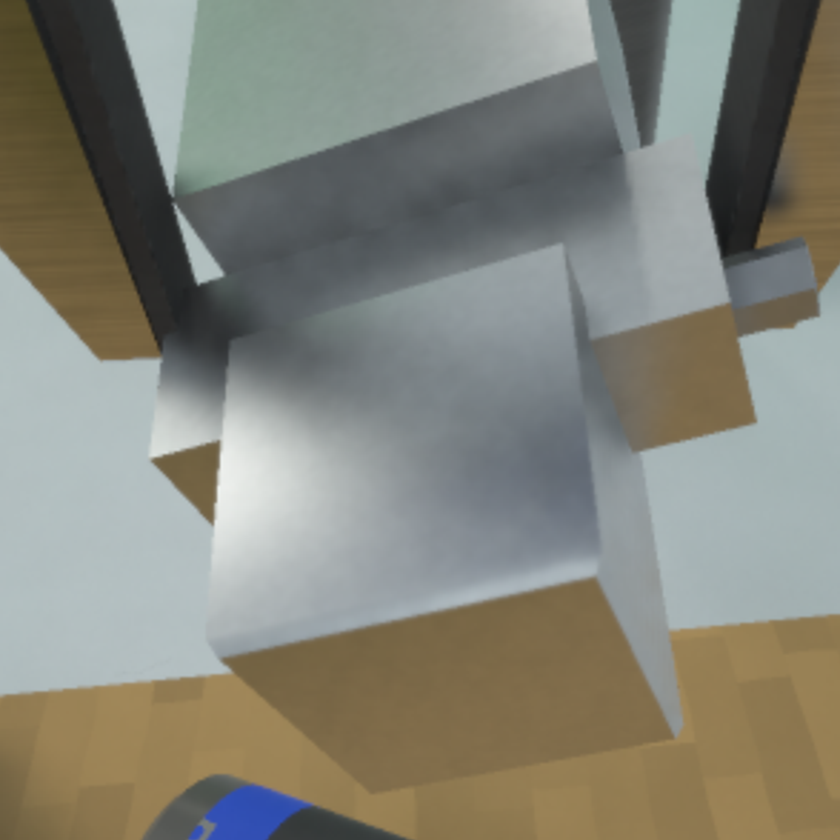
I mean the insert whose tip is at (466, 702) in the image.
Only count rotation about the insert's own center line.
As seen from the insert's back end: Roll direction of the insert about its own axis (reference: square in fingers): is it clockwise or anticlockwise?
Clockwise
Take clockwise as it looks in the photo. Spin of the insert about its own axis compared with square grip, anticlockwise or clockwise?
Anticlockwise
